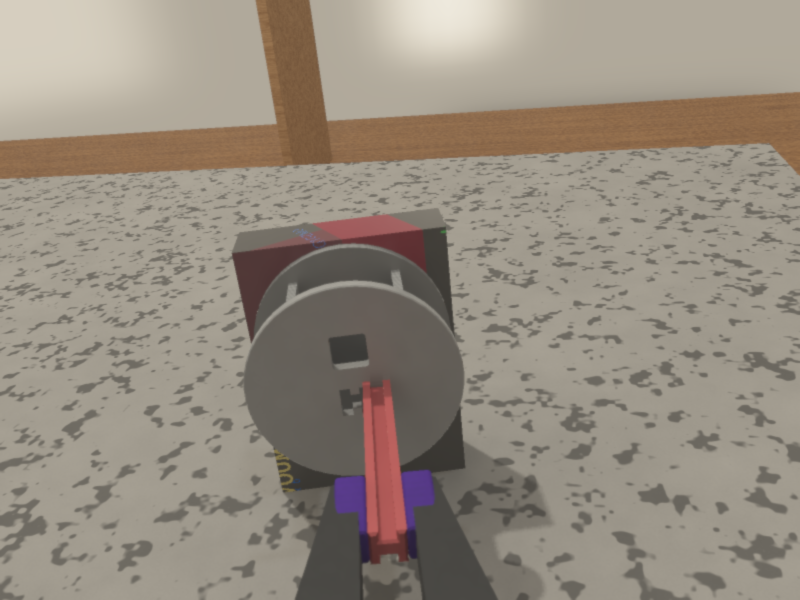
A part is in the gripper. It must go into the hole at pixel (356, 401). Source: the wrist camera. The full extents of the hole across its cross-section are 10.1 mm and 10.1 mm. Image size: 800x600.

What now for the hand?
Swing the part's rear end 5° to the far side, pivoting on its tip. Twist it 3° counterclockwise, as seen from its rear end. Shift the part 0.0070 m left and 0.0033 m to the far side. Then guide it straight in.
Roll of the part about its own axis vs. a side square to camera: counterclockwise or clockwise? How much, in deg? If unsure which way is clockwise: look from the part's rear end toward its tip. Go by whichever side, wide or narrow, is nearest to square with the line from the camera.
0°
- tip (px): [377, 392]
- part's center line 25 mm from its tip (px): [379, 430]
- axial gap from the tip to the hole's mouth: 0.0005 m
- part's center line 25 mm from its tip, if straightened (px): [381, 436]
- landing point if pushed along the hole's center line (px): [377, 391]
